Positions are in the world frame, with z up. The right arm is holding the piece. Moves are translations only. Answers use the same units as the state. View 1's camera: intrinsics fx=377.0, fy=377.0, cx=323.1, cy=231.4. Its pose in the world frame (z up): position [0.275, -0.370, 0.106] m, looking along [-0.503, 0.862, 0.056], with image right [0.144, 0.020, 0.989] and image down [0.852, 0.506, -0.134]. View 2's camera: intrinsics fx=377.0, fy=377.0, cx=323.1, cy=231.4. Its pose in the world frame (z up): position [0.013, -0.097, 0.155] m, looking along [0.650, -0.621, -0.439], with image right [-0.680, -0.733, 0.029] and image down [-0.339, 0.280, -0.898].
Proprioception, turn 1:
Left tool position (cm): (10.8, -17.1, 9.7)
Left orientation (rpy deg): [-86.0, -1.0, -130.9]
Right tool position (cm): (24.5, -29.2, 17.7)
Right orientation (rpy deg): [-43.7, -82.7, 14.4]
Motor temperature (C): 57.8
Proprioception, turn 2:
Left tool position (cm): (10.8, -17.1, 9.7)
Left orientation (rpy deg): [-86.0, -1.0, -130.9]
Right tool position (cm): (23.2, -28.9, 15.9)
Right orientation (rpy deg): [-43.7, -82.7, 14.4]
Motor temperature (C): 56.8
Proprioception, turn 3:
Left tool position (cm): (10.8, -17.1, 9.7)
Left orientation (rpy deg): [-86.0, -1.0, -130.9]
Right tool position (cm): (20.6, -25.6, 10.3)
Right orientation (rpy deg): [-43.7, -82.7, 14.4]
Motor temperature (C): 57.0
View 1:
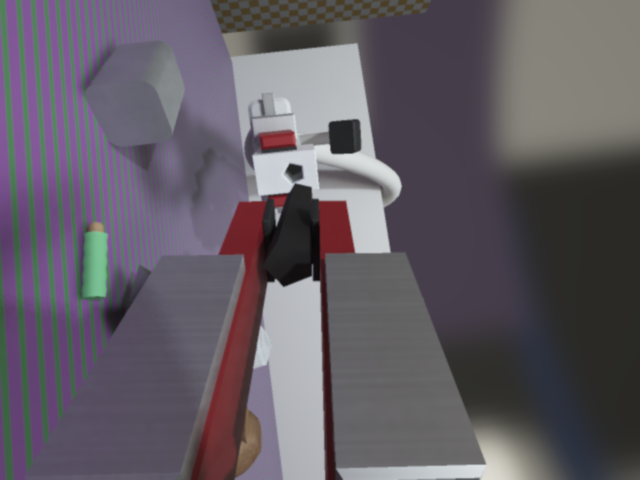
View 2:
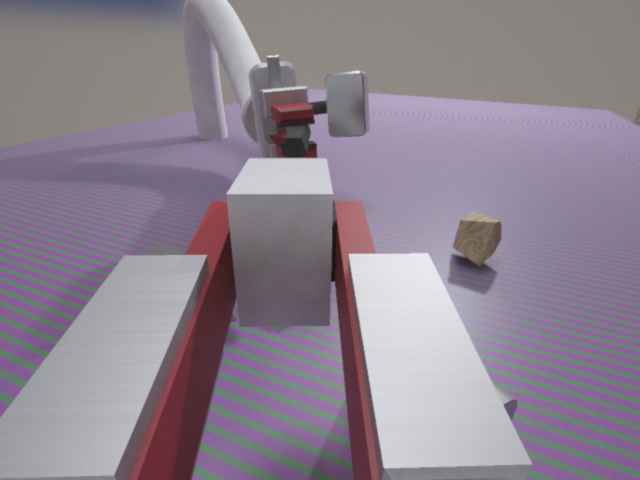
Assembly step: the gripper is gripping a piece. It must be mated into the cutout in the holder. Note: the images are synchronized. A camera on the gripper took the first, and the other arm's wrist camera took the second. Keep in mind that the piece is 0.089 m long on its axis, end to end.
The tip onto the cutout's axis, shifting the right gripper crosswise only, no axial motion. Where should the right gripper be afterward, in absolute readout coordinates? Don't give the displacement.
(20.6, -25.6, 9.9)
